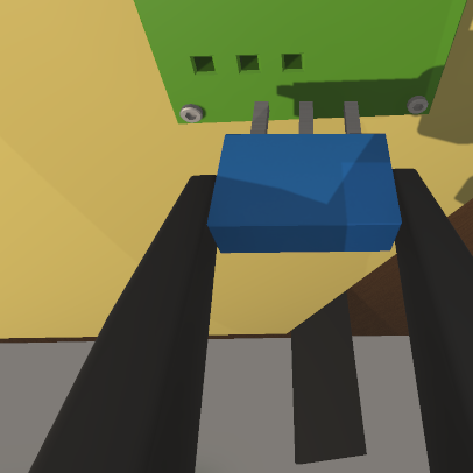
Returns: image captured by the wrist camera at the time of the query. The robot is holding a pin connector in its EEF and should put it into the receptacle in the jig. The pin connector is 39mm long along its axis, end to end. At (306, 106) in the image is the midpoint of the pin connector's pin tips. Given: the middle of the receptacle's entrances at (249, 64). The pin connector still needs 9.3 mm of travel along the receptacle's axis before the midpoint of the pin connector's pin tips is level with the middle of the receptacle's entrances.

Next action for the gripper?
Tilt the pin connector's rear end 4° to the right and 3° toward the viewer, pivoting on its leading end. Shift the pin connector 15.3 mm to the left and 6.9 mm toward the viewer. Then push it straight in.
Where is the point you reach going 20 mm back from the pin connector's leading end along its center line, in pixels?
(305, 165)
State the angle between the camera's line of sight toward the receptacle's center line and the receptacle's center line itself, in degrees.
36
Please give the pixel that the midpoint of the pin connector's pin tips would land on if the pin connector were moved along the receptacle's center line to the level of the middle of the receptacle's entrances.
(304, 84)
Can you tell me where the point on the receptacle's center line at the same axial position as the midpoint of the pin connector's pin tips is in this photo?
(247, 86)
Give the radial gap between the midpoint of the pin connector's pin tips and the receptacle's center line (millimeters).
16.8
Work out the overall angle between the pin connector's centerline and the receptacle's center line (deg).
5
